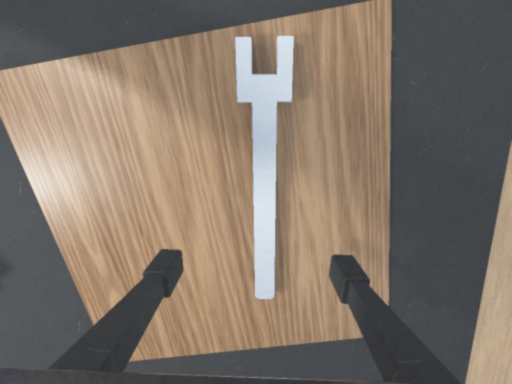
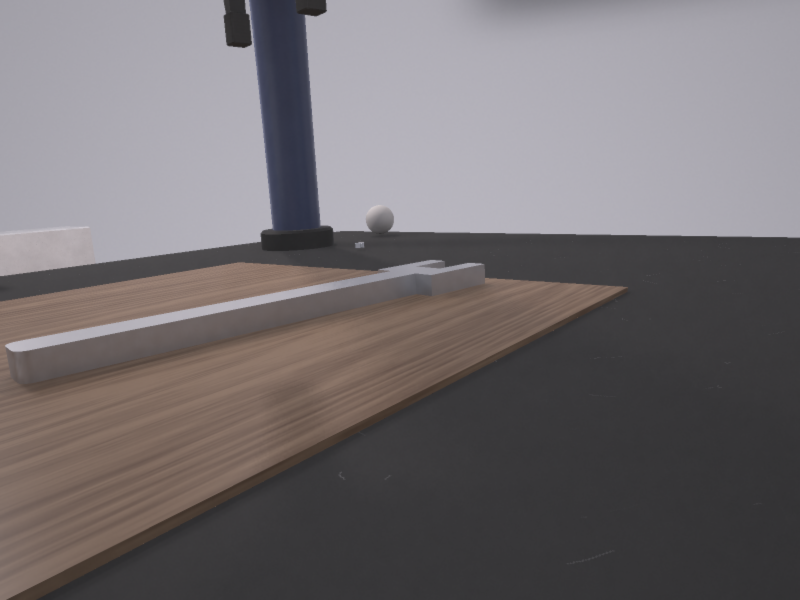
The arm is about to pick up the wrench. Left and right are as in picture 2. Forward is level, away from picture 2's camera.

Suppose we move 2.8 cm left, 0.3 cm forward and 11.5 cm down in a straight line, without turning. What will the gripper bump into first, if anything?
Nothing
